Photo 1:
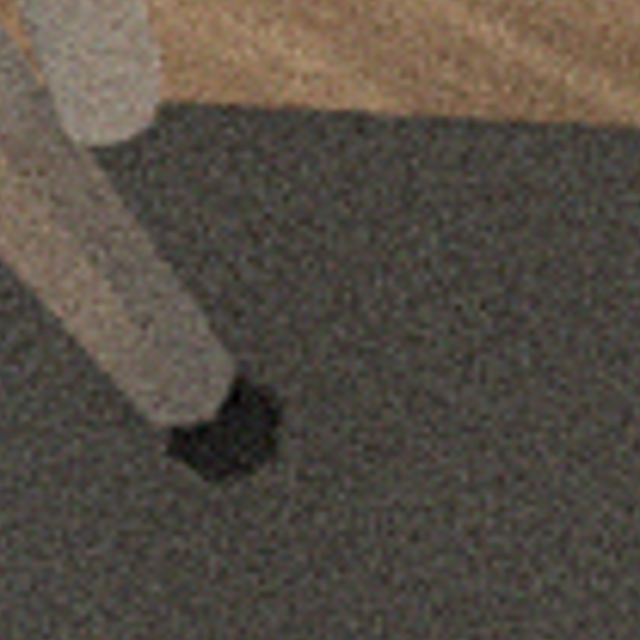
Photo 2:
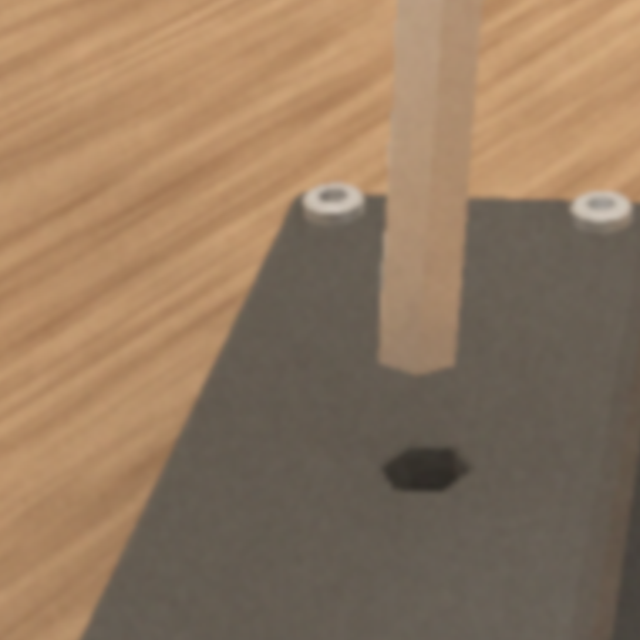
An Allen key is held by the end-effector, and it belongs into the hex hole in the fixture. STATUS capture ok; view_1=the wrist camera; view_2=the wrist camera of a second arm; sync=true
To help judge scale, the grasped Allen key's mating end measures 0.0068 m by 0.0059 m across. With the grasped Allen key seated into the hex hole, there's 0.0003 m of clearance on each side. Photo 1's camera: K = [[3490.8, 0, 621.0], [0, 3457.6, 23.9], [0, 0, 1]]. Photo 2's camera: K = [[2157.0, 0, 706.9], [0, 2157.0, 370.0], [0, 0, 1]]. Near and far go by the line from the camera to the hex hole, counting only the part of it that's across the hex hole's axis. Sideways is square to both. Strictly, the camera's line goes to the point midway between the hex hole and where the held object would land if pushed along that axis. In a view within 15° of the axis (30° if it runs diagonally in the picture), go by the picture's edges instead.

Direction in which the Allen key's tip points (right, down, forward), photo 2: [-0.13, 0.84, 0.52]
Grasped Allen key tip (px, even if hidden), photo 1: (181, 376)
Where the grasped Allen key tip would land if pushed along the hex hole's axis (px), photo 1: (203, 429)
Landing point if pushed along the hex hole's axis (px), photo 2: (425, 475)
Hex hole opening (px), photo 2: (424, 466)

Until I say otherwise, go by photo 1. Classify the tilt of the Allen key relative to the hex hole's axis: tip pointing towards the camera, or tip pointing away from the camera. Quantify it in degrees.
6° away

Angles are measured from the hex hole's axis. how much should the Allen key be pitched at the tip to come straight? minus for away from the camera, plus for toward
+6°
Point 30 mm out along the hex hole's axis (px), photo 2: (399, 136)
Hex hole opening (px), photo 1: (225, 426)

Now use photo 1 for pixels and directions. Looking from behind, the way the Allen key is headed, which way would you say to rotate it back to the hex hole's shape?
Counterclockwise.
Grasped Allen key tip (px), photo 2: (416, 356)

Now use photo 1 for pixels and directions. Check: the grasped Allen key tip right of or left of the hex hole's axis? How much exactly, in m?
0.0013 m left
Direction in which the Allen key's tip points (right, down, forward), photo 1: [0.01, 0.27, 0.96]
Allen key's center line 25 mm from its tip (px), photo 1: (118, 296)
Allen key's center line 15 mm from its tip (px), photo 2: (427, 188)

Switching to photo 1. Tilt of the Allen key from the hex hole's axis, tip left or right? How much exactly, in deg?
3° right

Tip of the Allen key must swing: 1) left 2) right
1

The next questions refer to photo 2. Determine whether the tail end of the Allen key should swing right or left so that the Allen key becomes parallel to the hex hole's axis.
Left

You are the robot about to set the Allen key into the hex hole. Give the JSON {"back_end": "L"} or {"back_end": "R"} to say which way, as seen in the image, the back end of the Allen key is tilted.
{"back_end": "R"}
